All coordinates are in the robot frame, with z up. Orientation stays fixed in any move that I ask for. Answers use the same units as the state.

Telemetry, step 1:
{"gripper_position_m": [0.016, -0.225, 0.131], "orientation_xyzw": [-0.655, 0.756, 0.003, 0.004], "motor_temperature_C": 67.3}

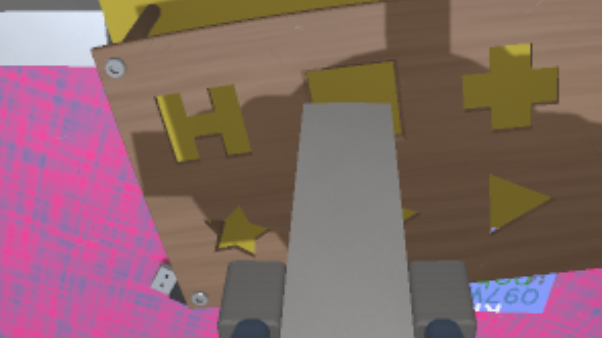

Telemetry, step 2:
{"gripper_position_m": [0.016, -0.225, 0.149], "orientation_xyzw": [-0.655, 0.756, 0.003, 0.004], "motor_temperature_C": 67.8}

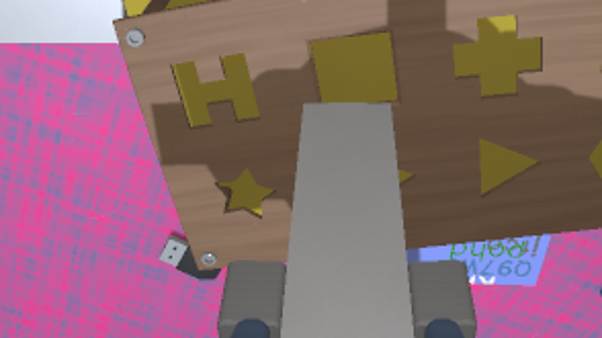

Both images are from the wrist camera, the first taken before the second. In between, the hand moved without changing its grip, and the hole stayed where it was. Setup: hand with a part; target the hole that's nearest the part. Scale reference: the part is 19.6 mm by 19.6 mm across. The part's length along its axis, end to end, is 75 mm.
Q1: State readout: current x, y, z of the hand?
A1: [0.016, -0.225, 0.149]
